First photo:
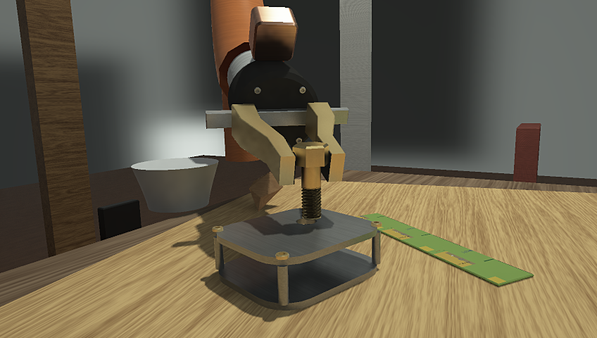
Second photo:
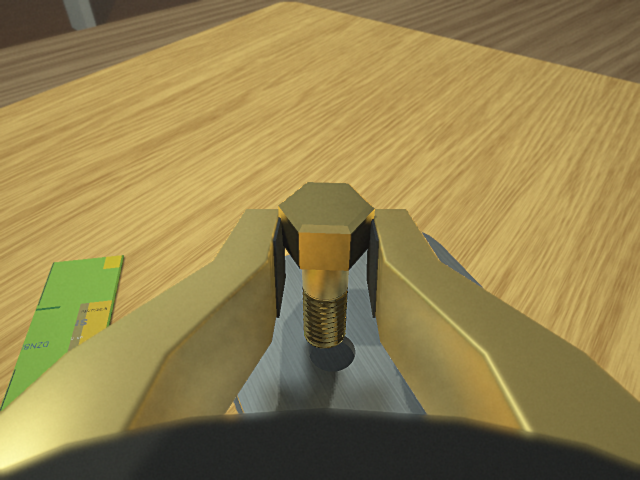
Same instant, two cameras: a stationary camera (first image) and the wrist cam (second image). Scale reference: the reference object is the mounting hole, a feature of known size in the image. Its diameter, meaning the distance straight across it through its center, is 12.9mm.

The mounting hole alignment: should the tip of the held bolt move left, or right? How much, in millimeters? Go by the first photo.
Left, 3 mm

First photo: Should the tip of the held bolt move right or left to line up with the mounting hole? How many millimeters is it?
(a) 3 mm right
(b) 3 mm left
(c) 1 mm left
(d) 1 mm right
b

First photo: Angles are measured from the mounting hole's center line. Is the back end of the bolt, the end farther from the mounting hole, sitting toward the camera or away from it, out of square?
Toward the camera

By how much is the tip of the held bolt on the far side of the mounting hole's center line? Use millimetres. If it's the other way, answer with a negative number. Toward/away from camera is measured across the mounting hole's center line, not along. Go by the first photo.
-3

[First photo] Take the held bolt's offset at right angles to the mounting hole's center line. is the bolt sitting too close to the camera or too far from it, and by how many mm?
too close to the camera, 3 mm
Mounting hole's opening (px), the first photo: (306, 221)
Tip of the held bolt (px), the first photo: (311, 217)
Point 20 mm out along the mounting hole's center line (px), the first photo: (305, 188)
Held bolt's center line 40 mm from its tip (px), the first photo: (310, 150)
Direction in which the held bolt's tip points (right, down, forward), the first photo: [0.02, 0.98, 0.21]
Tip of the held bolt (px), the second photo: (324, 332)
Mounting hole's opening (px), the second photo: (332, 351)
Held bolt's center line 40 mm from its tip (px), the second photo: (326, 217)
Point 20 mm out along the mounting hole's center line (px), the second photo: (333, 304)
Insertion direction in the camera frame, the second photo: [0.00, 0.74, 0.67]
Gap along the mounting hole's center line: 3 mm
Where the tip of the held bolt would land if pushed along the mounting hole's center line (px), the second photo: (324, 340)
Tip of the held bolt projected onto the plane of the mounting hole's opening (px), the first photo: (311, 222)
